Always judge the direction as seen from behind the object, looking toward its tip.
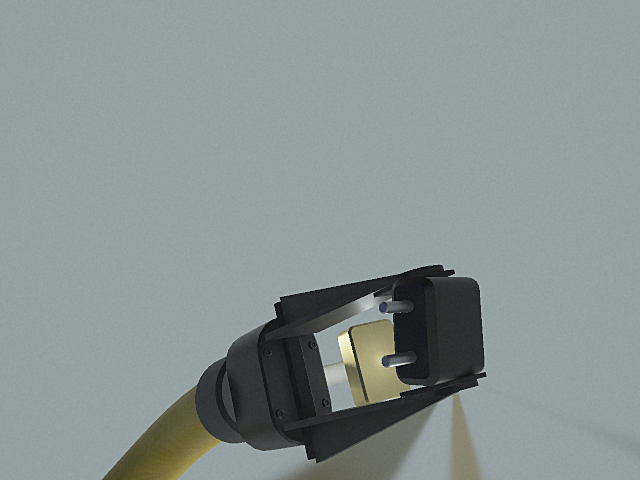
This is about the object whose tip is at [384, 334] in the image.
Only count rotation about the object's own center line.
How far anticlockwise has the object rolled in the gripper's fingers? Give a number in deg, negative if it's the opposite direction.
15
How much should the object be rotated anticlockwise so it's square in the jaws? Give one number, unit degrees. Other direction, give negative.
-15
